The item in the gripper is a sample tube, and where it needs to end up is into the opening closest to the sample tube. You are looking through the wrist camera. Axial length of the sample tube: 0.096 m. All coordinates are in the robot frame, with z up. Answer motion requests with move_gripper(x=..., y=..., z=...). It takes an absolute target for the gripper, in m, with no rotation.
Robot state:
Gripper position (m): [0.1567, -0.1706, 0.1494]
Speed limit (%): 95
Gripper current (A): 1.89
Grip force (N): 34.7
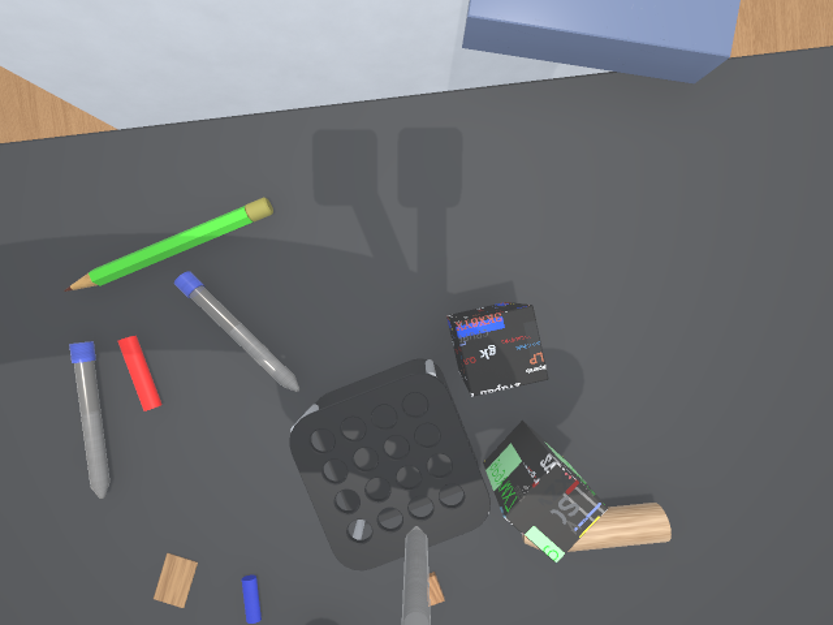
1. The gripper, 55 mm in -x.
move_gripper(x=0.1017, y=-0.1706, z=0.1494)

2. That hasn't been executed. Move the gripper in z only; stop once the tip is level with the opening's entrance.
move_gripper(x=0.1567, y=-0.1706, z=0.1262)

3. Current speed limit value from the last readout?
95%
